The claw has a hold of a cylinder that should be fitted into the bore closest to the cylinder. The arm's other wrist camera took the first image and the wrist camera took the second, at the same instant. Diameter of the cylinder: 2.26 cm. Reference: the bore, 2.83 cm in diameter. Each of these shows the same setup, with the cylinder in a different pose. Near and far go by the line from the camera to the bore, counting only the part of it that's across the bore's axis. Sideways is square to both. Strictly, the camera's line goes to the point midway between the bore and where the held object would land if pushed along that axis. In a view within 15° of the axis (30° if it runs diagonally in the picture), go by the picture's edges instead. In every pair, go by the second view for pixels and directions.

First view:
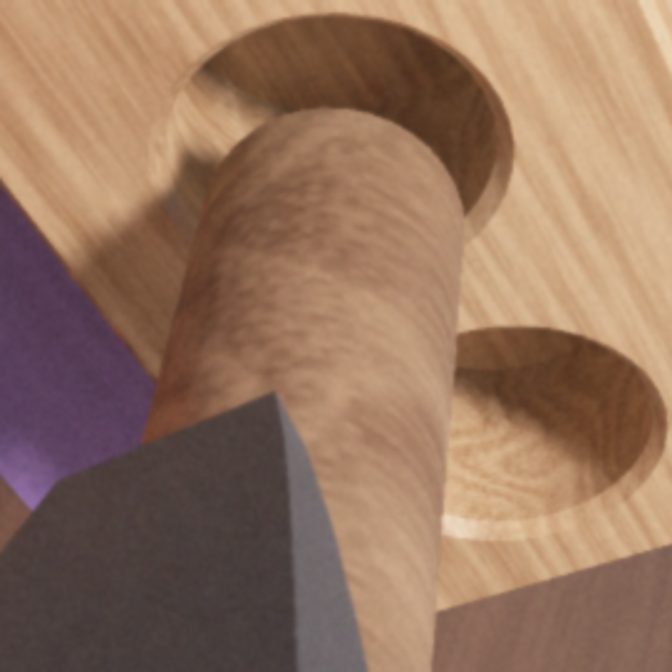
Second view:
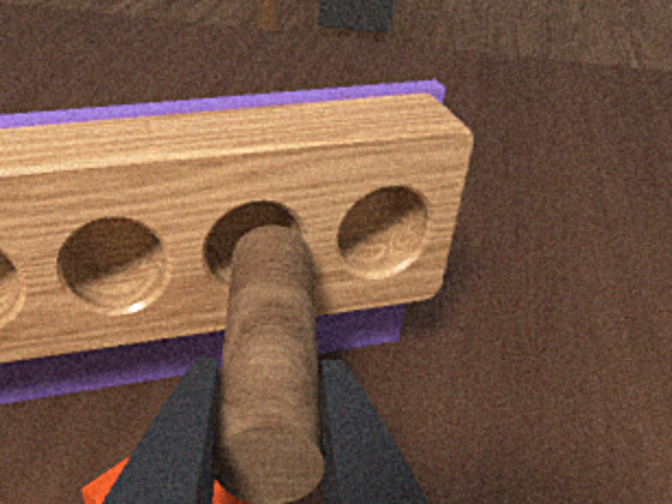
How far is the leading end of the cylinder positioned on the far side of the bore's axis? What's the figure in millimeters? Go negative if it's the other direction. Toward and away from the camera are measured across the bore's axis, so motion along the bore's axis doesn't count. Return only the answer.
3.0
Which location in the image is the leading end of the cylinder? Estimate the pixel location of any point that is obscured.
[272, 262]
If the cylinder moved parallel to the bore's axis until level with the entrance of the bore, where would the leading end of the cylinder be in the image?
[268, 254]

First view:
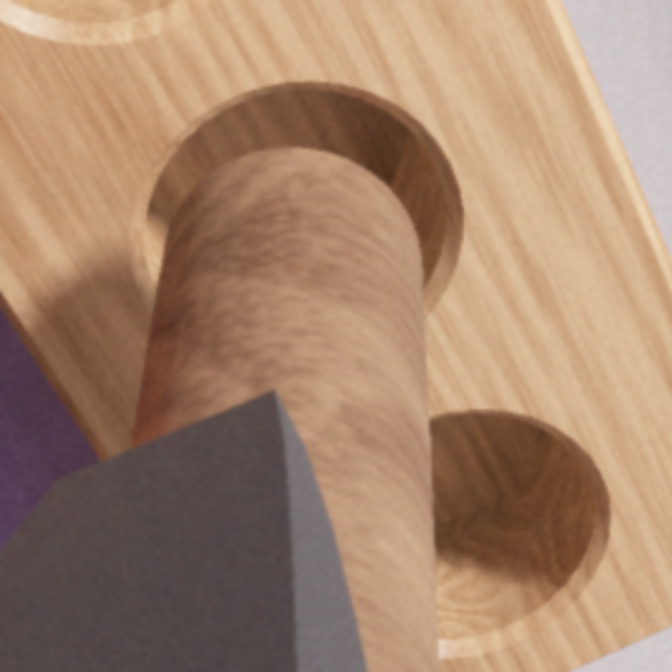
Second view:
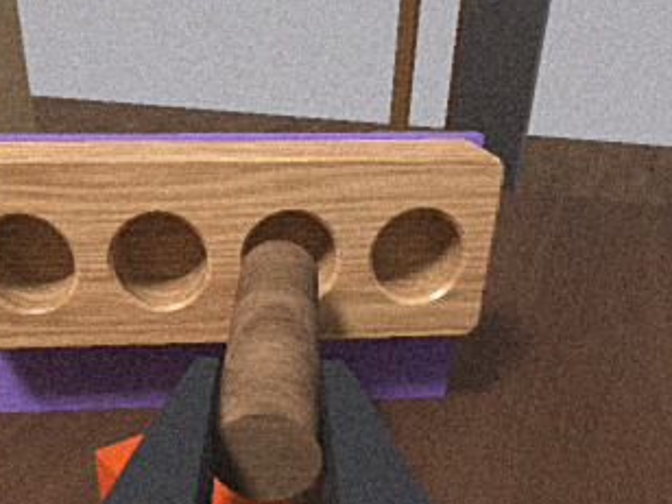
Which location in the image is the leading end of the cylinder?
[279, 277]
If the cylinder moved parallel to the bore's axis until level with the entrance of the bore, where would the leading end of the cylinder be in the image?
[274, 261]

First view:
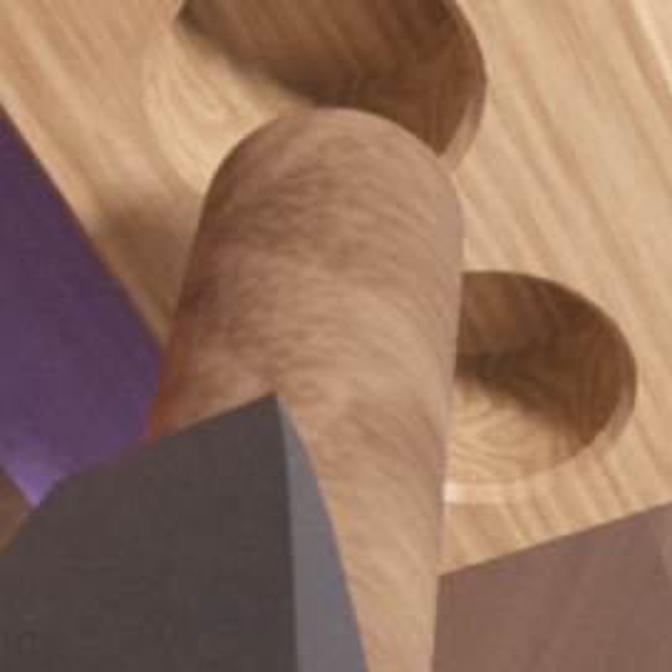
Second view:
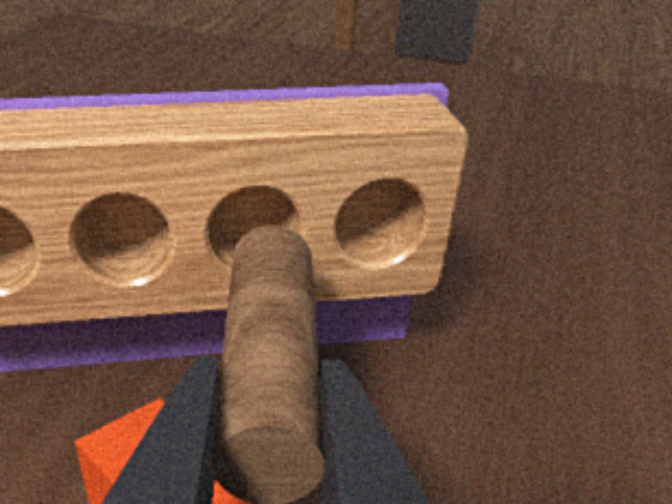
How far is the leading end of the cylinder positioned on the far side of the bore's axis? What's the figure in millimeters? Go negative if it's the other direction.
-0.6
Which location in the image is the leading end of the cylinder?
[272, 262]
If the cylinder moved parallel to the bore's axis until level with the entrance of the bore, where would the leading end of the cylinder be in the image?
[262, 229]
